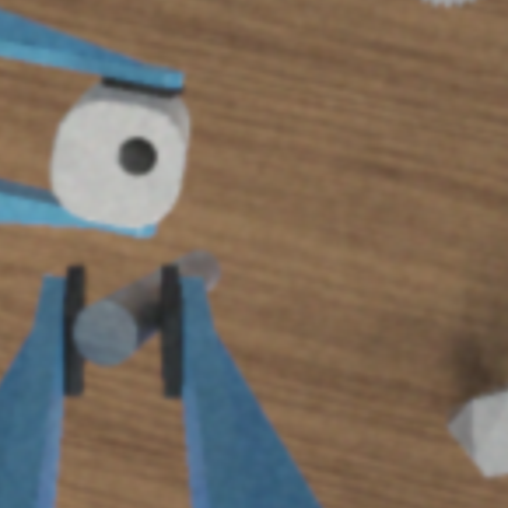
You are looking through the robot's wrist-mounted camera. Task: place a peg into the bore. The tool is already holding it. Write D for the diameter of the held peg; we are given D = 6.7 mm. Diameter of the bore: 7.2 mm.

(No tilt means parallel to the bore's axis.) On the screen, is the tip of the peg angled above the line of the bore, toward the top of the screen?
No
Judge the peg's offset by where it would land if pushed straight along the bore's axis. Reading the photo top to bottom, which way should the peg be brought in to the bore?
Toward the top
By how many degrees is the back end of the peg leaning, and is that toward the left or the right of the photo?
7°, toward the left.
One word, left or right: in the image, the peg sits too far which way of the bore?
right
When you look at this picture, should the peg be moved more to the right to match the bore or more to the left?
left
